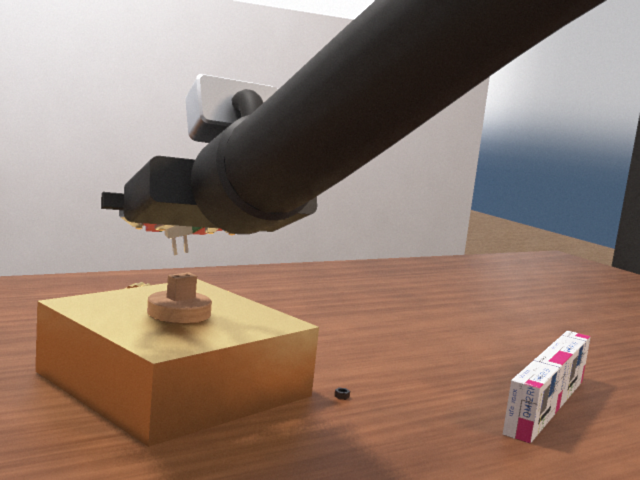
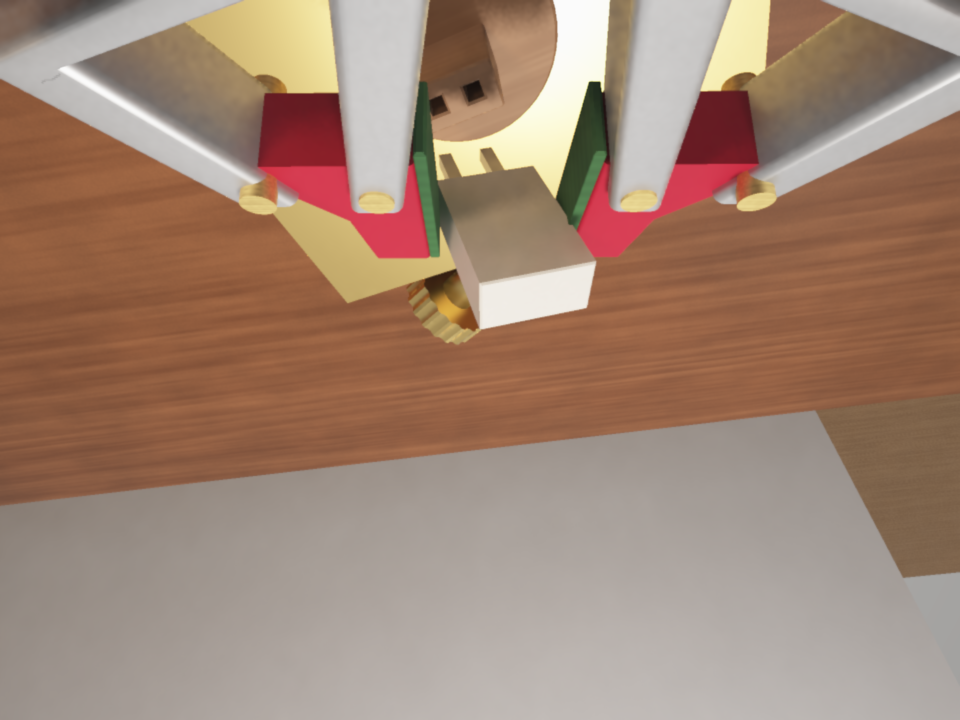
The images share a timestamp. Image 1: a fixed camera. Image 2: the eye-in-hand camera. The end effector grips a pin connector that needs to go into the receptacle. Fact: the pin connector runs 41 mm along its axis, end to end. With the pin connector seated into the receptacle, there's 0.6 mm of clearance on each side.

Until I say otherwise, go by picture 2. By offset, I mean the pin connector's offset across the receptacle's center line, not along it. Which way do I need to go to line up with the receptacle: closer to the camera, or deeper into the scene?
Closer to the camera.
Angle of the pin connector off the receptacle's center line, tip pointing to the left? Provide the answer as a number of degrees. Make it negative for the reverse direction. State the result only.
12
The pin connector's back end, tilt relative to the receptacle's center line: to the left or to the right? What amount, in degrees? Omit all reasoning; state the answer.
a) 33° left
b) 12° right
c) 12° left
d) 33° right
b
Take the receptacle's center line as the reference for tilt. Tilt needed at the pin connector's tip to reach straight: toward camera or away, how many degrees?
Toward, 3°
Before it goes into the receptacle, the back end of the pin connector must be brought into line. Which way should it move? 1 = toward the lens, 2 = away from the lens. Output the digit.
2
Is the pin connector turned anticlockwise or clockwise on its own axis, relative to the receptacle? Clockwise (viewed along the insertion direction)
clockwise
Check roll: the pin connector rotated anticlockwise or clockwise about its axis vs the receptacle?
clockwise
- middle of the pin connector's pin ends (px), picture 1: (180, 253)
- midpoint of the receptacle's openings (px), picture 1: (182, 275)
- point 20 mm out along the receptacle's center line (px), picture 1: (184, 246)
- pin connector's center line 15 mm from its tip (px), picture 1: (178, 232)
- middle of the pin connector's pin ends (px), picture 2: (465, 156)
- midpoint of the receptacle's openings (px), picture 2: (455, 99)
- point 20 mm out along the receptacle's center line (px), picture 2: (460, 156)
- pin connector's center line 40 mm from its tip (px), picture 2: (534, 293)
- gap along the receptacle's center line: 14.5 mm
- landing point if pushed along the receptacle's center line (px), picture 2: (461, 116)
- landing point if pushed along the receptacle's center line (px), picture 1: (179, 273)
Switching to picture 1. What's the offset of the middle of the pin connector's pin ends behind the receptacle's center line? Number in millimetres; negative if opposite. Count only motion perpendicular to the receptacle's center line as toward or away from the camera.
3.1
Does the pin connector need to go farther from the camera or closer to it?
Closer to the camera, by 3.1 mm.
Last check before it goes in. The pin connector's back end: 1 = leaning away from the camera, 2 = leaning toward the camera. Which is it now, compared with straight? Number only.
2
